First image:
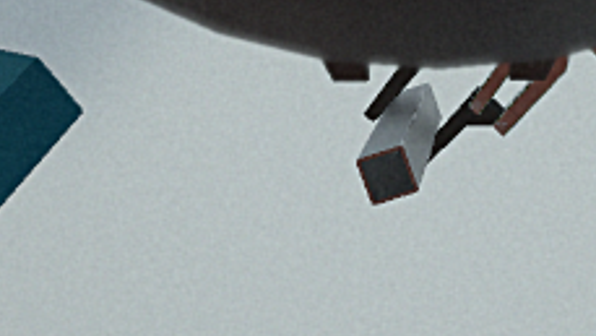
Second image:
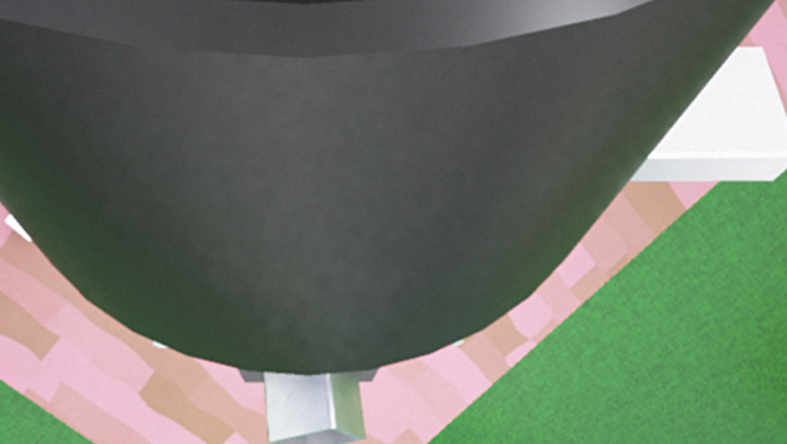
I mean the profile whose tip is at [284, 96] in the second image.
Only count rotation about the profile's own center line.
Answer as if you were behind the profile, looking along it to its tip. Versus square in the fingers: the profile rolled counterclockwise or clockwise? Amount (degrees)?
counterclockwise, 30°

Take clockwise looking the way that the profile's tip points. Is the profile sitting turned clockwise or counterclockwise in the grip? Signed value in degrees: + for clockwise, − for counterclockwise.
-30

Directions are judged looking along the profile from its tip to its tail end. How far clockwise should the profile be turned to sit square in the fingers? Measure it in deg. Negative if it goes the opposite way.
-30

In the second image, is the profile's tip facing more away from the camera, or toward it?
away
